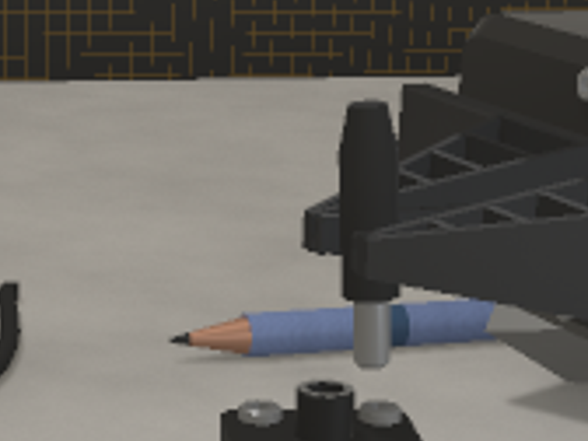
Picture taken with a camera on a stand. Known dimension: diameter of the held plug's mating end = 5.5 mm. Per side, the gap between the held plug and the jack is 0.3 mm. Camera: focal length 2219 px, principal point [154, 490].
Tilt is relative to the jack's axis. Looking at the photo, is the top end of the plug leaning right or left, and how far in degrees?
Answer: Left, 4°
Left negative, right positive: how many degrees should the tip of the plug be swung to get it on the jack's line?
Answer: -4°
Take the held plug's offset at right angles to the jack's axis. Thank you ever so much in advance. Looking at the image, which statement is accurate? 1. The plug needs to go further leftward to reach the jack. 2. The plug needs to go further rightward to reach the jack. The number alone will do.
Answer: 1
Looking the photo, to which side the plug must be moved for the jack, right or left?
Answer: Left
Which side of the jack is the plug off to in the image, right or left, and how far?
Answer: Right, 7 mm
